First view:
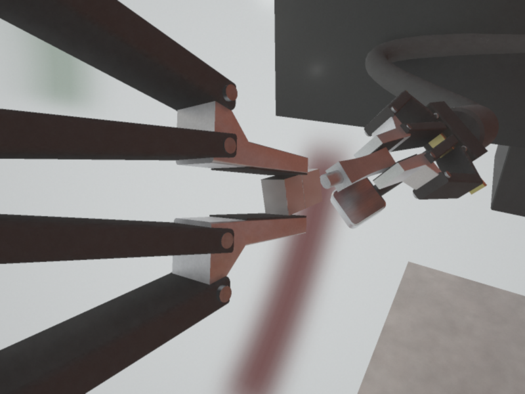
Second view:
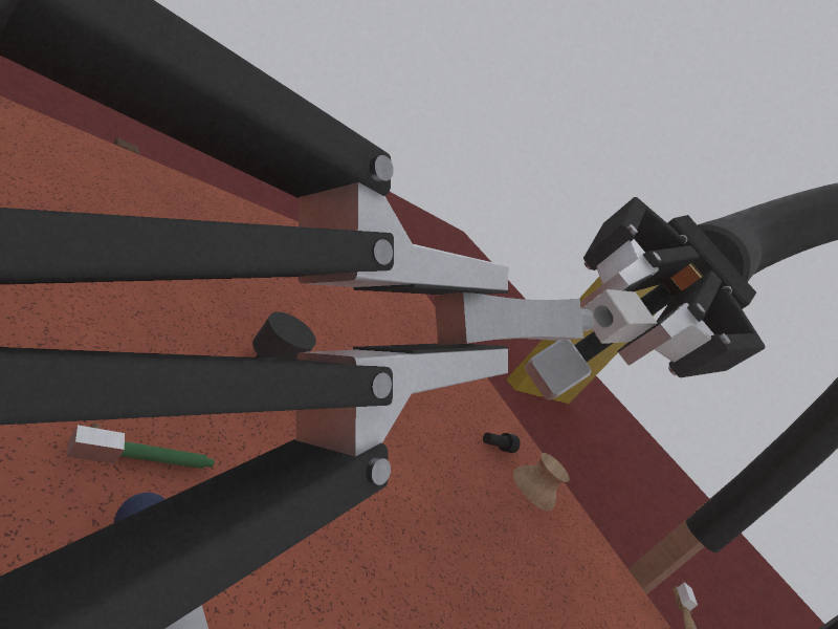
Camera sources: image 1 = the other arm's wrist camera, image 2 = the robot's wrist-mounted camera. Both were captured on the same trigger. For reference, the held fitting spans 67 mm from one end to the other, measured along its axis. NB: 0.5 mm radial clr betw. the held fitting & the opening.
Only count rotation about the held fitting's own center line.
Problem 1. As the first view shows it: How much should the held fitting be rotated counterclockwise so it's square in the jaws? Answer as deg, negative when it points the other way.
6

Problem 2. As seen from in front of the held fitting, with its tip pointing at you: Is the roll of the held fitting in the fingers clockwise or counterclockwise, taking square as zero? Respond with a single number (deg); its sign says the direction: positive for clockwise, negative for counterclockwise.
6

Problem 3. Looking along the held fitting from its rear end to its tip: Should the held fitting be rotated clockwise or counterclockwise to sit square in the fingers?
Clockwise
